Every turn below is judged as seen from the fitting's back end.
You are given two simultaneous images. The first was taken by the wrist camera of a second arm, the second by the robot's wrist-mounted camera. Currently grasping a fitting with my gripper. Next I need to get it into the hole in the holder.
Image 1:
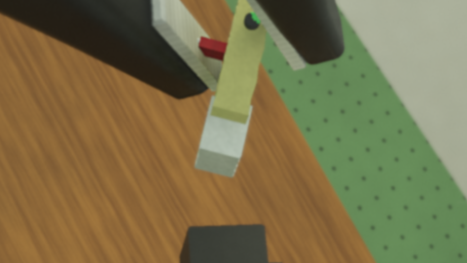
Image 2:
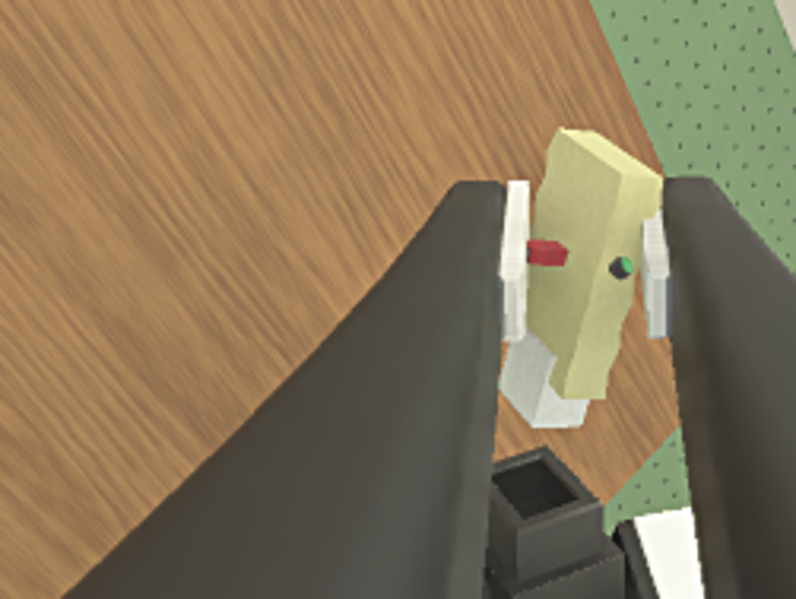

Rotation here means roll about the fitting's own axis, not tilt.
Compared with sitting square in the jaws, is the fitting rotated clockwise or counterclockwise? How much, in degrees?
30 degrees counterclockwise

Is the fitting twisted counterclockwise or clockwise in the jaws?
counterclockwise
